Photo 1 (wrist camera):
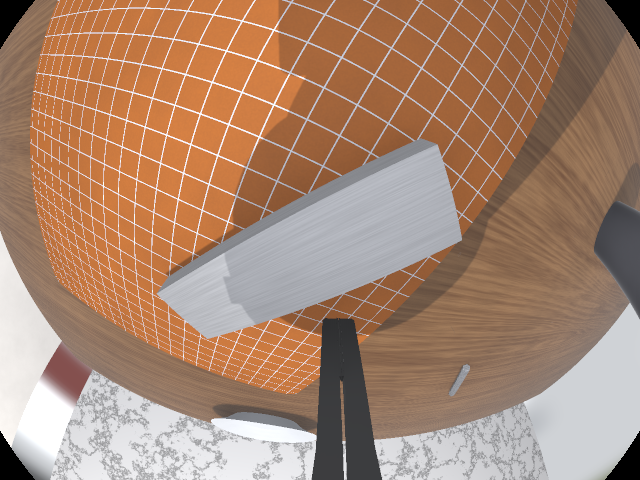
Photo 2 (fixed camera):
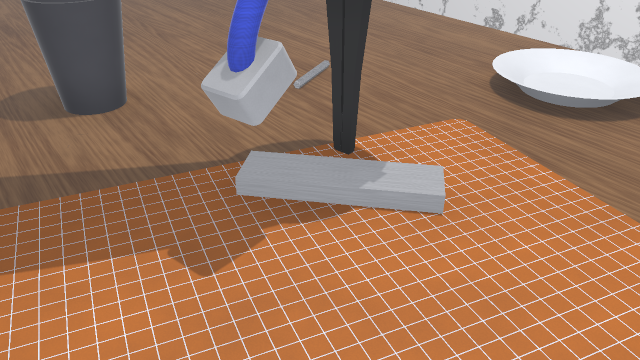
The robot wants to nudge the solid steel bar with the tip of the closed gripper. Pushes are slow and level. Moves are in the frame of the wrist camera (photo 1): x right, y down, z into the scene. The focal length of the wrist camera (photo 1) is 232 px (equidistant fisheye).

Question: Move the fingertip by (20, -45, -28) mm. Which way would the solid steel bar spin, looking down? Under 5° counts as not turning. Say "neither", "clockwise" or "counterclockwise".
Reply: counterclockwise

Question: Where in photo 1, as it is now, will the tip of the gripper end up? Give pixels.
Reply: (401, 220)

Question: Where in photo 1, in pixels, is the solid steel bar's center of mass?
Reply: (284, 265)

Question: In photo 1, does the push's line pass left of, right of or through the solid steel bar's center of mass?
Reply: Right of it
